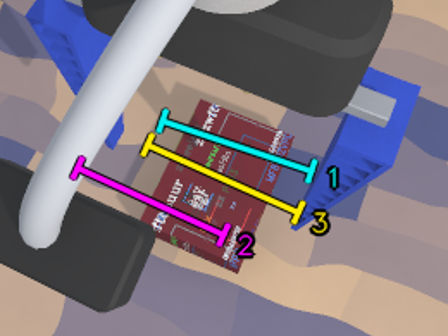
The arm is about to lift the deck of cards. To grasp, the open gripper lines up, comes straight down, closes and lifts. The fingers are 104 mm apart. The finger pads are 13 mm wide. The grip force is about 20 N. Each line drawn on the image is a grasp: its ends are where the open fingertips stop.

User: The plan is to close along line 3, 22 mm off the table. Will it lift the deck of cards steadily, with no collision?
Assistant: No.
